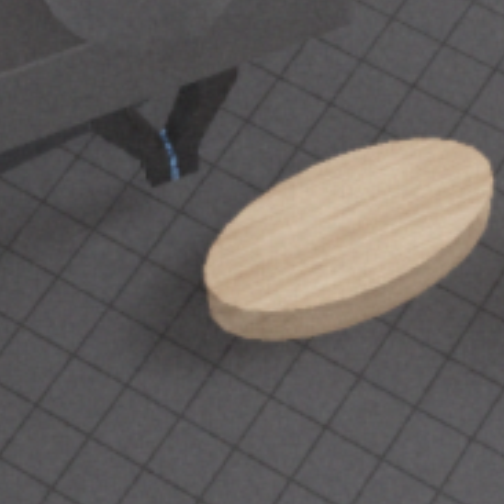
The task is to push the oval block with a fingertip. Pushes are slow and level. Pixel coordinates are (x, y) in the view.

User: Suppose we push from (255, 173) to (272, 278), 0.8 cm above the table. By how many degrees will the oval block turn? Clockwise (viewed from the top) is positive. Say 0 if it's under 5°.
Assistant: -32
